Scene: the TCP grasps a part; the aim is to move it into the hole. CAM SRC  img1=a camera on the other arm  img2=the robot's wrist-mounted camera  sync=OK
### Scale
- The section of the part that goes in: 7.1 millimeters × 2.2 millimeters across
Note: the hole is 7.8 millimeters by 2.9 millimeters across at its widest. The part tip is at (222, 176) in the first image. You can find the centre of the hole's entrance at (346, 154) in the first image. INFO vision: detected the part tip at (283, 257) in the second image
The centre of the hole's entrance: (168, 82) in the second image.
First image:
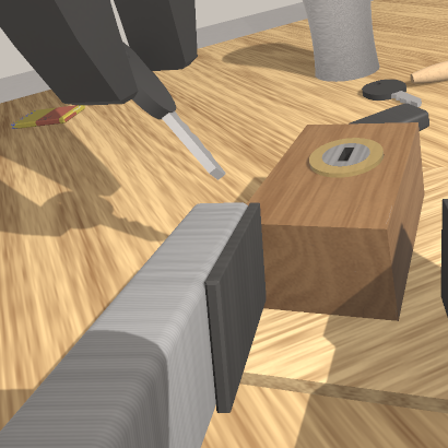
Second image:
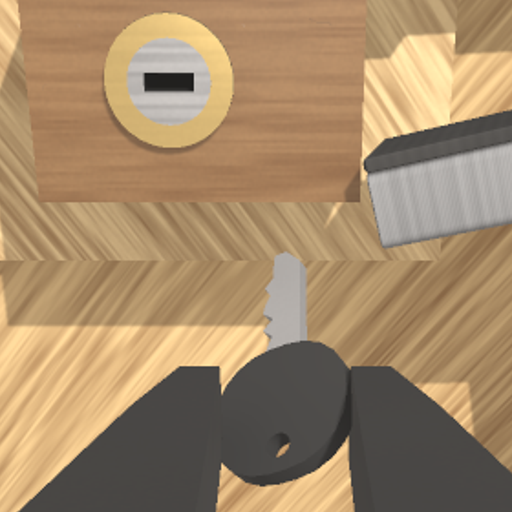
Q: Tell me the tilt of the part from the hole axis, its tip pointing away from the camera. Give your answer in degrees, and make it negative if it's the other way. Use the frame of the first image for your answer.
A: -15
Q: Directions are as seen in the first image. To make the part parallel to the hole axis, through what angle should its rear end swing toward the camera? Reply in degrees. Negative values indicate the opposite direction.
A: +15
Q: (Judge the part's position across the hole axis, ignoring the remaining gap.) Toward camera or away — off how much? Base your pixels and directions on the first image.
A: 4 mm toward the camera.
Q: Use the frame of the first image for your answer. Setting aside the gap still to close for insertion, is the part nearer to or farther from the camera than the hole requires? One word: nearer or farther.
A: nearer
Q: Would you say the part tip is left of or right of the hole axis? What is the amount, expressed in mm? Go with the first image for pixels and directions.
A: left, 32 mm
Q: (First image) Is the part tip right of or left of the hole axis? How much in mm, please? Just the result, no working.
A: left, 32 mm
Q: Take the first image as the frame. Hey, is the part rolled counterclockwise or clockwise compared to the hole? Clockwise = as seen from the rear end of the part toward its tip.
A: counterclockwise
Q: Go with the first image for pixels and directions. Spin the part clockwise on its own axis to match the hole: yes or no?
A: yes
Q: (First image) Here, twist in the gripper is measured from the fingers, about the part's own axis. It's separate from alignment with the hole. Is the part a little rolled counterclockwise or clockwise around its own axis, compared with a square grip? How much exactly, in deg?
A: counterclockwise, 30 deg
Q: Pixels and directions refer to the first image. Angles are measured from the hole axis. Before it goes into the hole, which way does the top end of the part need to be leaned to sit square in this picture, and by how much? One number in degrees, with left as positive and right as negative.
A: -26°
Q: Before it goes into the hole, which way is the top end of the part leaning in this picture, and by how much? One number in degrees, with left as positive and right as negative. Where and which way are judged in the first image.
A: 26°
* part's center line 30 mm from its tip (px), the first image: (140, 80)
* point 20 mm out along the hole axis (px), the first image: (335, 84)
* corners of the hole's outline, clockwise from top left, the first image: (344, 147), (354, 147), (347, 161), (337, 161)
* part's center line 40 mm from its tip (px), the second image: (283, 464)
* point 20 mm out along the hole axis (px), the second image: (154, 103)
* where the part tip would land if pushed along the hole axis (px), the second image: (283, 251)
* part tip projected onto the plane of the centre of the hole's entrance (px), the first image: (225, 188)
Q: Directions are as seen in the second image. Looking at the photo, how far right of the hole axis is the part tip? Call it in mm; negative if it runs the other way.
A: +18
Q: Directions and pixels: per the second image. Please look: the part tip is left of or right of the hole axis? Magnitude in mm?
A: right, 18 mm
